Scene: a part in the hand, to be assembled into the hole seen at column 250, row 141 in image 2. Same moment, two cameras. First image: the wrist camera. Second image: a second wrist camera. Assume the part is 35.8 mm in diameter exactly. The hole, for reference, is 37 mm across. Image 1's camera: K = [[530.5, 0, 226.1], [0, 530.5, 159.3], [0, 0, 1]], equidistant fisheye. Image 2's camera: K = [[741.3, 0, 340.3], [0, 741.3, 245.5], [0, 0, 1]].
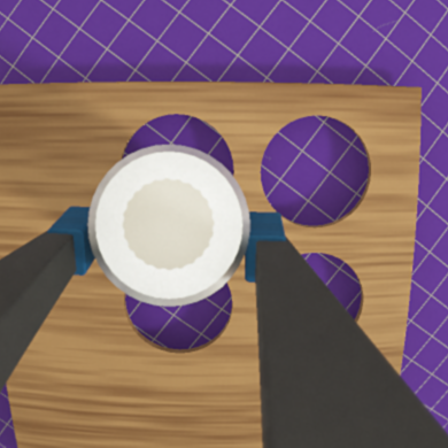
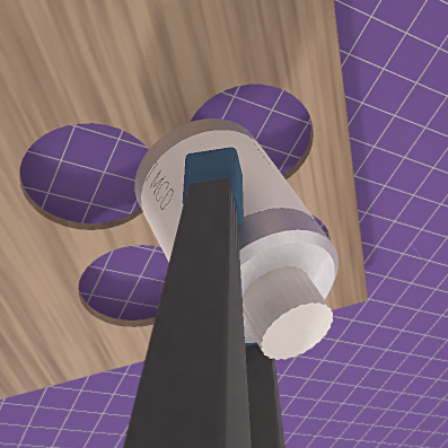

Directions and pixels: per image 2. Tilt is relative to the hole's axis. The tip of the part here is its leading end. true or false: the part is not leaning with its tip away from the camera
true
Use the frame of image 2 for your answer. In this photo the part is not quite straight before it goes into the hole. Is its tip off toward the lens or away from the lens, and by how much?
Toward the lens, 4°
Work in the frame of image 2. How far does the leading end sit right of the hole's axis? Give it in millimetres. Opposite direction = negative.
-16.3
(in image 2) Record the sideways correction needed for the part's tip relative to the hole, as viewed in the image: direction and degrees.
Right, 14°
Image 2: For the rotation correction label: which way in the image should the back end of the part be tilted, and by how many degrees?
Left, 14°
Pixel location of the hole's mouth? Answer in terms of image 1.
[176, 171]
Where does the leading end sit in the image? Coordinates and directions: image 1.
[170, 227]
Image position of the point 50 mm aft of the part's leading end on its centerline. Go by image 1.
[168, 225]
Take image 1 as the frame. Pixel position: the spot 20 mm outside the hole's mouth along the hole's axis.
[171, 179]
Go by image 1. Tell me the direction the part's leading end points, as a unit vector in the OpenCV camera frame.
[-0.10, 0.14, 0.99]
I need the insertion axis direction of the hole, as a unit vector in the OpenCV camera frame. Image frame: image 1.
[-0.02, -0.10, 1.00]
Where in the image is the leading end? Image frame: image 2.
[197, 170]
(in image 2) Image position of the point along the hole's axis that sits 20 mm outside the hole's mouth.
[263, 184]
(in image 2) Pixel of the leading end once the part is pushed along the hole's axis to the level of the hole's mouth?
[193, 151]
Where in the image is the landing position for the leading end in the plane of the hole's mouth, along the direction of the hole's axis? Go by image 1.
[172, 221]
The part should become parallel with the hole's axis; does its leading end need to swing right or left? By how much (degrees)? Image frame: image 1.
right, 5°
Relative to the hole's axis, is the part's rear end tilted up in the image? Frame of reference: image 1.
yes
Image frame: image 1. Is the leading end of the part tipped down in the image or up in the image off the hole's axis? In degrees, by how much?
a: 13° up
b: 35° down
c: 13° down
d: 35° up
c
